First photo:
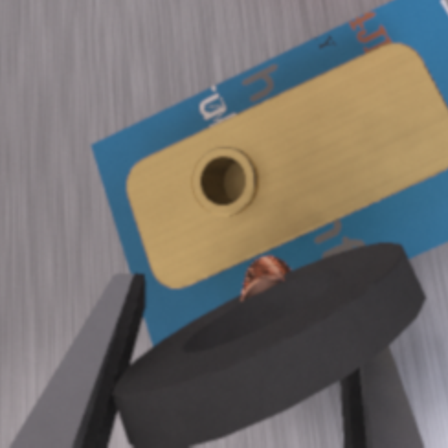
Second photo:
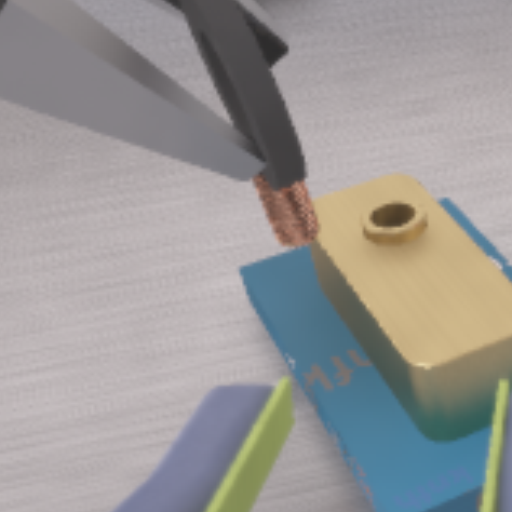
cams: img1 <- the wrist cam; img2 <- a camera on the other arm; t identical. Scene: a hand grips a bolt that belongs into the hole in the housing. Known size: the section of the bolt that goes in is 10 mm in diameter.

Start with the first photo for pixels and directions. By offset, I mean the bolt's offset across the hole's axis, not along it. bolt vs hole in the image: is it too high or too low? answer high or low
low
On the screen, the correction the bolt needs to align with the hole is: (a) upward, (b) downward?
(a) upward
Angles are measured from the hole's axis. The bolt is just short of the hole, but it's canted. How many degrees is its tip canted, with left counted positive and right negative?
+12°
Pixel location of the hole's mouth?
(223, 180)
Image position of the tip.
(269, 282)
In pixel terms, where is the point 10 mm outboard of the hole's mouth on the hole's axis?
(209, 179)
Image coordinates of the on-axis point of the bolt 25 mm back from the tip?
(270, 307)
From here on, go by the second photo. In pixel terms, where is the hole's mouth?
(392, 215)
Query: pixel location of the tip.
(297, 232)
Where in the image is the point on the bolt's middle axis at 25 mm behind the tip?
(265, 146)
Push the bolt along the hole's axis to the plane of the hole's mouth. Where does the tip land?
(303, 253)
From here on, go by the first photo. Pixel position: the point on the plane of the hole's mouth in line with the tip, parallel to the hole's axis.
(274, 278)
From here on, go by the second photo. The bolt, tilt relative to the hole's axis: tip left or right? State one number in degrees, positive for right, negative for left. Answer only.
3
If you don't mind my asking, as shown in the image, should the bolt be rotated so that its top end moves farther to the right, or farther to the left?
Its top end should move 3° farther to the right.
